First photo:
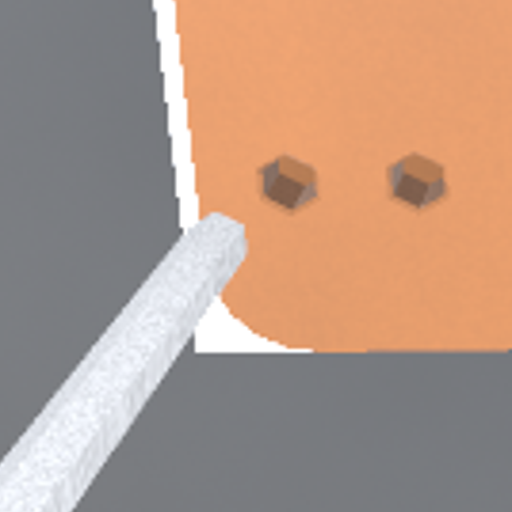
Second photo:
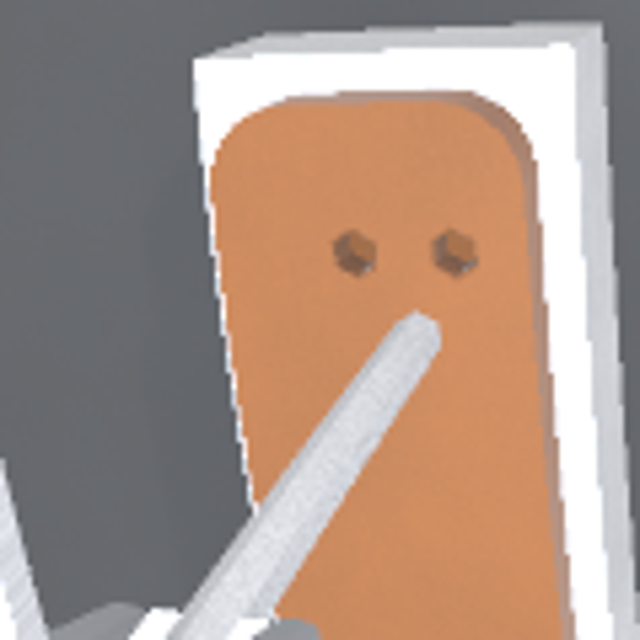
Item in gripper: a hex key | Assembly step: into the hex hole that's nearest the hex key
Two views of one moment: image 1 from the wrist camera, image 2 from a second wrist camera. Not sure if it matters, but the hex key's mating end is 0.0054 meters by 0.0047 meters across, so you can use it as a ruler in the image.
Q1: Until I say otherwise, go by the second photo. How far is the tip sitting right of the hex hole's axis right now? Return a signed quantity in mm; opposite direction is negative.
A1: 1.1
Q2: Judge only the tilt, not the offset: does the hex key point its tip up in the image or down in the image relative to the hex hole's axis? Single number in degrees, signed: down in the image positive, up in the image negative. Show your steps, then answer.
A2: Tip at (419, 333)
50 mm back along its center line: (254, 573)
If it were straight, that would be at (247, 548)
The difference has a component of 24.9 px down in the image
At about 11.67 px/mm, that's 24.9 / 11.67 = 2.1 mm
Its tail end leans asin(2.1 / 50) = 2° that way, so its tip points up in the image
Answer: -2
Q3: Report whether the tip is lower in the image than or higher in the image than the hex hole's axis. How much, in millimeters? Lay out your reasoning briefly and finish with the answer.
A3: Tip at (419, 333), hex hole at (452, 254)
Gap along the axis ≈ 19.7 mm
Pushed straight in, it lands at (463, 280)
Its miss has a component of 25.7 px down in the image
Scale that way ≈ 7.95 px/mm
Offset = 25.7 / 7.95 = 3.2 mm
Answer: 3.2 mm lower
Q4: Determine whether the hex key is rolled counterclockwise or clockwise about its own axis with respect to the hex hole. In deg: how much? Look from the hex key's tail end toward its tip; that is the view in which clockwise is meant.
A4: 1° clockwise
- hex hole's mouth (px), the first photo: (288, 184)
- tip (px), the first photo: (219, 238)
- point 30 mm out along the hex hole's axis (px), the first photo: (201, 327)
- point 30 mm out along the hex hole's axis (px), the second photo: (378, 336)
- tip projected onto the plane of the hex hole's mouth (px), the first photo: (274, 154)
